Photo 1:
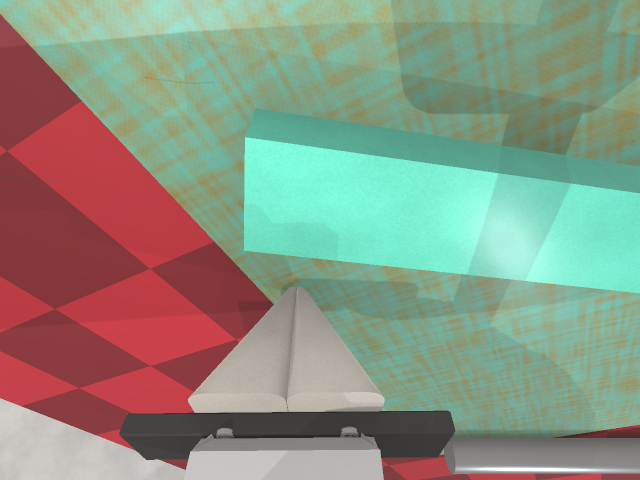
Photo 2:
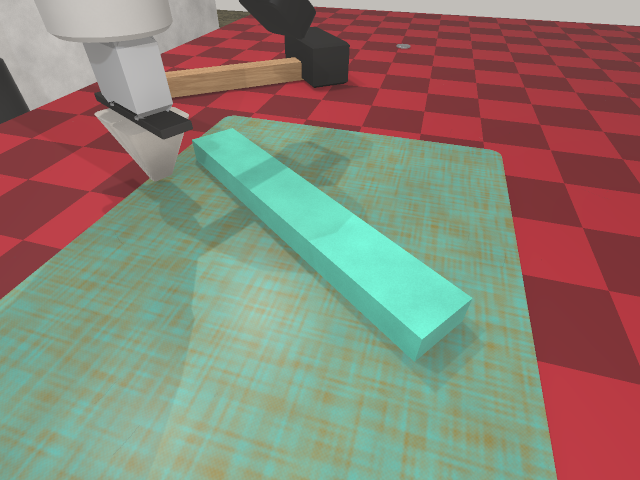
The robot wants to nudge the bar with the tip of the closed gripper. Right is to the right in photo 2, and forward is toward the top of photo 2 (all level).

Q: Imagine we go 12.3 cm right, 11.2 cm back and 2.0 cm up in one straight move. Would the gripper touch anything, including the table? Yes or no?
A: No
